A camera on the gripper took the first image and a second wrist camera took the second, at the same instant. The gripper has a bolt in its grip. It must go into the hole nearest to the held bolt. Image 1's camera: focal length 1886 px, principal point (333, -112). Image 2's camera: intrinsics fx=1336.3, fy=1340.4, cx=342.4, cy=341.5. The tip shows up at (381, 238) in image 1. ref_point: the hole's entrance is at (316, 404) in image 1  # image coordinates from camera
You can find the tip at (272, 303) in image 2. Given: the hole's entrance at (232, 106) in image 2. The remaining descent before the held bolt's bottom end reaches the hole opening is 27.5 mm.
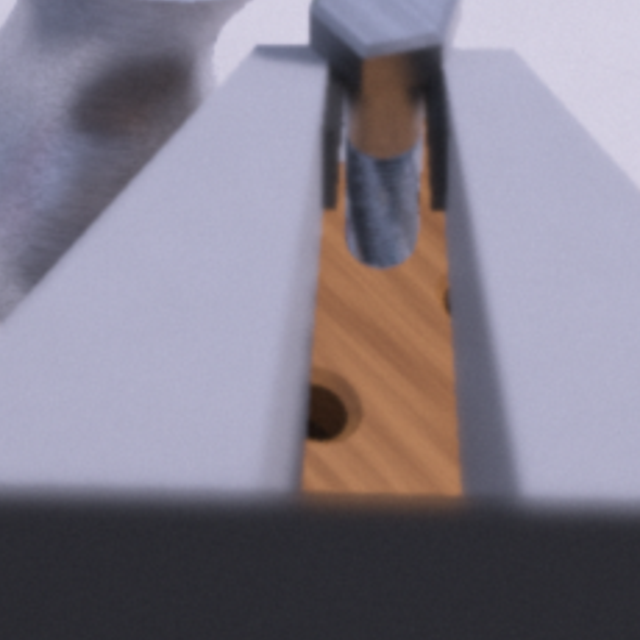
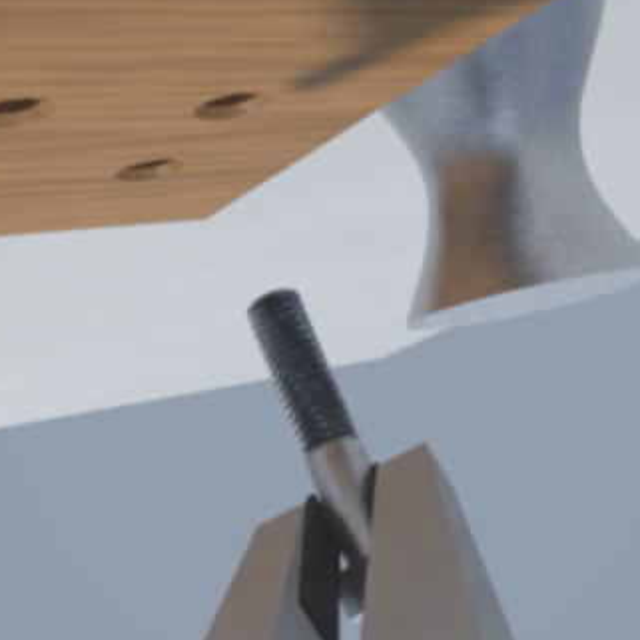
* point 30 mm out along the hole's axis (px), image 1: (384, 227)
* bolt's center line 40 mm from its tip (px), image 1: (386, 24)
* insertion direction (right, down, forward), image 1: [-0.25, 0.78, 0.57]
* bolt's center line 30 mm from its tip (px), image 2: (353, 500)
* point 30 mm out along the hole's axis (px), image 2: (276, 320)
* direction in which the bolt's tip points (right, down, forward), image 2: [-0.36, -0.84, 0.39]
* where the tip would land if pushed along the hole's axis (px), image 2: (232, 108)
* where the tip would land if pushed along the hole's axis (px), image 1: (318, 399)
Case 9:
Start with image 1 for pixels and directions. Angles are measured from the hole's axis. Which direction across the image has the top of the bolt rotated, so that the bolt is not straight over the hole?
Left
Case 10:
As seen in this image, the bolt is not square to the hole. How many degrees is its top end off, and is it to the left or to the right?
9.5 degrees, to the left
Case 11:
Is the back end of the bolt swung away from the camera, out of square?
No
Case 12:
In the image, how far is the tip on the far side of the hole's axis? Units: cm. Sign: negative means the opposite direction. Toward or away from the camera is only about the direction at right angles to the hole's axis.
0.09
